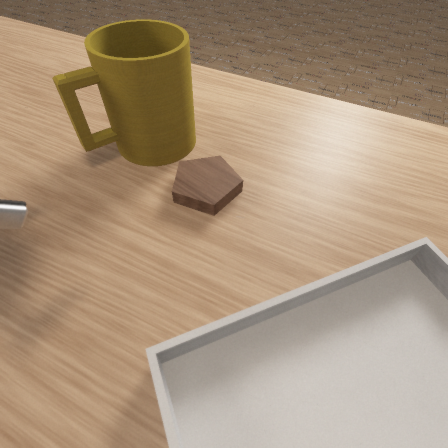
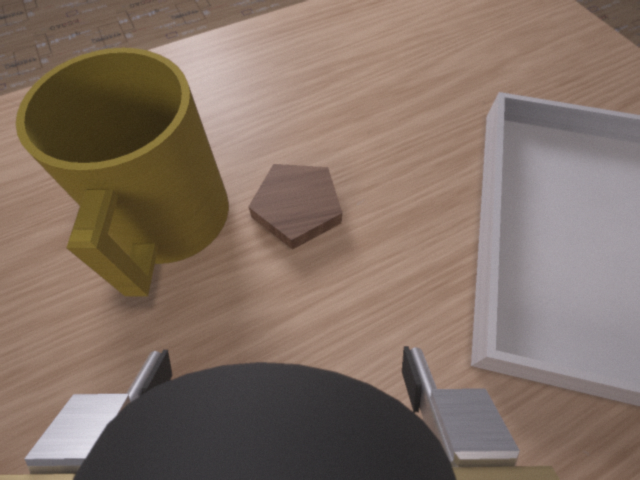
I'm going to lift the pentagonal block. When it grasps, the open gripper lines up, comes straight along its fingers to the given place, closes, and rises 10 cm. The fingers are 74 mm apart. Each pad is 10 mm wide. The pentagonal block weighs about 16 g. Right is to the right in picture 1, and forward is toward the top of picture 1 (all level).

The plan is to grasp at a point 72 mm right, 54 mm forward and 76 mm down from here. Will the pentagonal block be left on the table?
Yes
